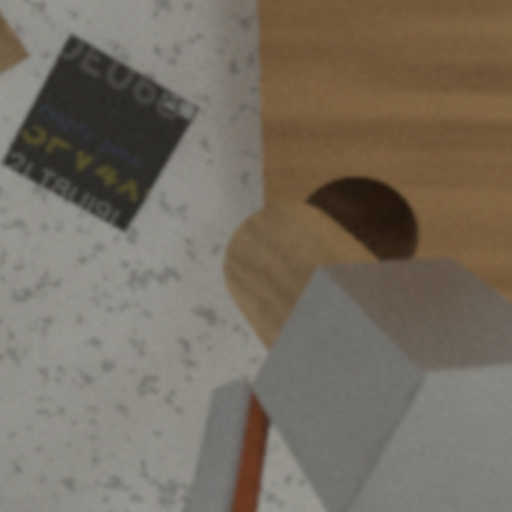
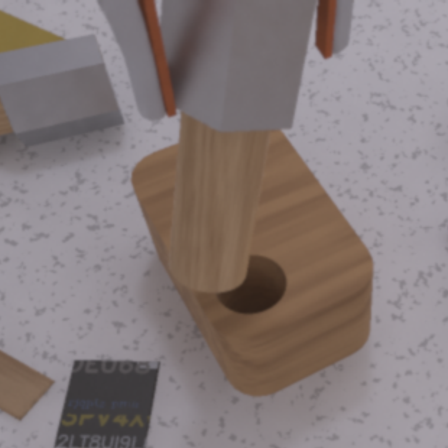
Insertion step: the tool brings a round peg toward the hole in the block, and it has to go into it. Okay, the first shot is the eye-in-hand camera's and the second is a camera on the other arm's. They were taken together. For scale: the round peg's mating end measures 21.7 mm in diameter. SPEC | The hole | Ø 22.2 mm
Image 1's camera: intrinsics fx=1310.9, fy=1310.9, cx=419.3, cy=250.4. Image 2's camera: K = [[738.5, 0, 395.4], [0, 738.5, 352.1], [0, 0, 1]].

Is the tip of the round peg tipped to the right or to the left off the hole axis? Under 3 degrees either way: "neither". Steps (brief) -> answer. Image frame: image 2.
Tip at [208, 267]
50 mm back along its center line: [228, 107]
If it were straight, that would be at [172, 137]
The difference has a component of 62.4 px to the right
At about 4.35 px/mm, that's 62.4 / 4.35 = 14.3 mm
Its rear end leans asin(14.3 / 50) = 17° that way, so its tip points to the left
Answer: left
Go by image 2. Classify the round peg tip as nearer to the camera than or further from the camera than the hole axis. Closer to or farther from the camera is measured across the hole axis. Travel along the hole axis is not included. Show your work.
Image 2: tip at [208, 267], hole at [250, 283]
Image 1: tip at [286, 264], hole at [357, 234]
Let g be the gap along the axis, d the offset away from image 2's camera, and s the offset to the right in image 2
s ≈ -11.0 mm
In image 2 it looks 6.7 mm out along the axis: 0.58 g + 0.81 d + 0.03 s = 6.7
In image 1 it looks 6.4 mm out along the axis: 0.38 g - 0.91 d + 0.14 s = 6.4
Solving: g = 15.4 mm, d = -2.3 mm
Answer: nearer
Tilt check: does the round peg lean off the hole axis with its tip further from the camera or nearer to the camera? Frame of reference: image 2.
nearer
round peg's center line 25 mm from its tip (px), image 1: [326, 309]
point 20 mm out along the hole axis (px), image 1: [351, 280]
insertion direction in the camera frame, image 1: [0.00, -0.39, 0.92]
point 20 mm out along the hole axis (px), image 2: [242, 243]
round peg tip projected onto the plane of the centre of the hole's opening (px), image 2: [216, 297]
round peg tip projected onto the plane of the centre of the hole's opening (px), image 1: [294, 230]
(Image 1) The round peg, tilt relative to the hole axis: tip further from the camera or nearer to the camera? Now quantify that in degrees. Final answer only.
further, 11 degrees
